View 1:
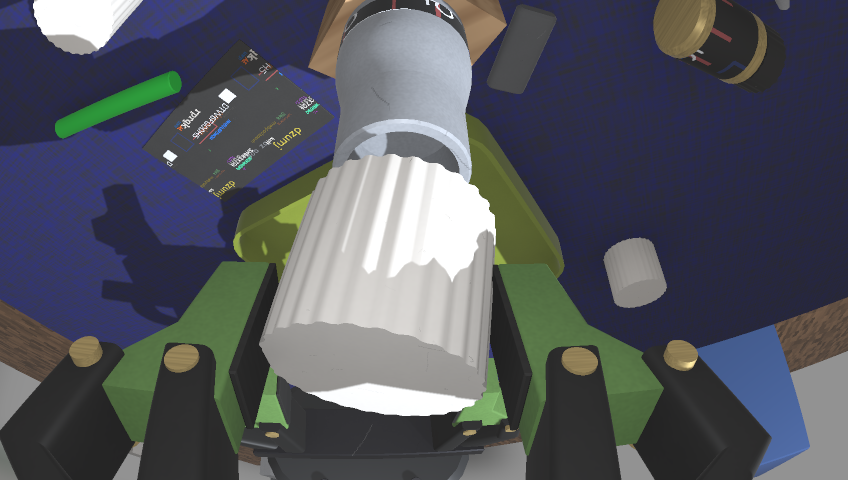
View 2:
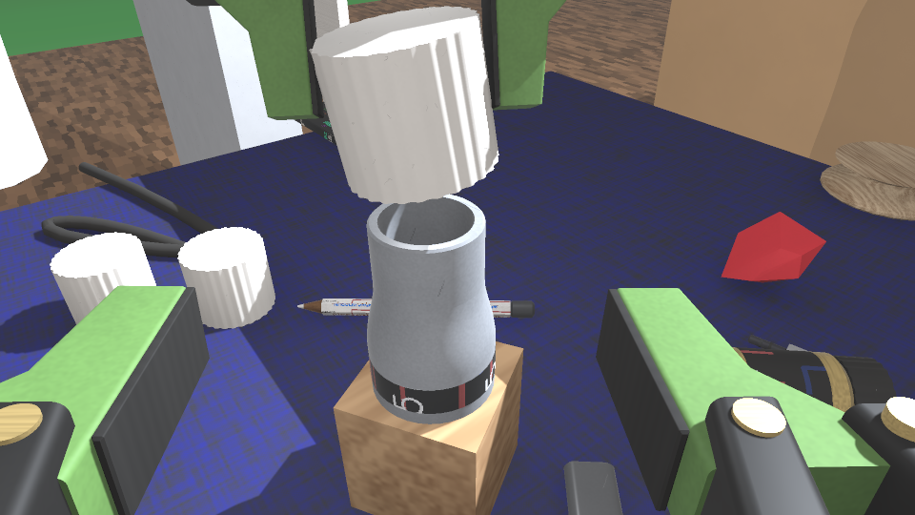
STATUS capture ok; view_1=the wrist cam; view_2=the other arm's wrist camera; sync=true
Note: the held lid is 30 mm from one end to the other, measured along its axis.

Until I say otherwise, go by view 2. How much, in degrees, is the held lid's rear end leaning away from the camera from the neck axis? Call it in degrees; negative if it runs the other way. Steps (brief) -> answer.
Leading end at (423, 166)
30 mm back along its center line: (394, 30)
If it were straight, that would be at (416, 28)
The difference has a component of 0.5 px farther from the camera
At about 1.21 px/mm, that's 0.5 / 1.21 = 0.4 mm
Its rear end leans asin(0.4 / 30) = 1° that way, so its leading end points closer to the camera
Answer: 1

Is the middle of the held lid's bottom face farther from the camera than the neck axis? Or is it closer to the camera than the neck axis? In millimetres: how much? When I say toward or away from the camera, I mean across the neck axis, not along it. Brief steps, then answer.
View 2: leading end at (423, 166), neck at (426, 219)
View 1: leading end at (401, 225), neck at (402, 174)
Let g be the gap along the axis, d the offset away from view 2's camera, and s the offset to the right in view 2
s ≈ -0.1 mm
In view 2 it looks 12.0 mm out along the axis: 0.87 g + 0.5 d = 12.0
In view 1 it looks 9.2 mm out along the axis: 0.72 g - 0.7 d + 0.05 s = 9.2
Solving: g = 13.4 mm, d = 0.7 mm
Answer: 0.7 mm farther

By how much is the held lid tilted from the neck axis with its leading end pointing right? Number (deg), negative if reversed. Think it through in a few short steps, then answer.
Leading end at (423, 166)
30 mm back along its center line: (394, 30)
If it were straight, that would be at (416, 28)
The difference has a component of 22.8 px left
At about 5.02 px/mm, that's 22.8 / 5.02 = 4.5 mm
Its rear end leans asin(4.5 / 30) = 9° that way, so its leading end points right
Answer: 9
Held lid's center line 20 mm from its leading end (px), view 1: (381, 320)
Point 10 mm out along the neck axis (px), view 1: (401, 212)
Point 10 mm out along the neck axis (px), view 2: (424, 181)
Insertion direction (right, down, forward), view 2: [0.01, 0.83, 0.56]
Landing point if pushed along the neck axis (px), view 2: (425, 217)
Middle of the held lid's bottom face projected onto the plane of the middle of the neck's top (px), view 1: (401, 172)

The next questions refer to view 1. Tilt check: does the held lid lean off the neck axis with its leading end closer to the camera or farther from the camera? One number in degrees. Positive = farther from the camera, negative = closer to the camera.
1
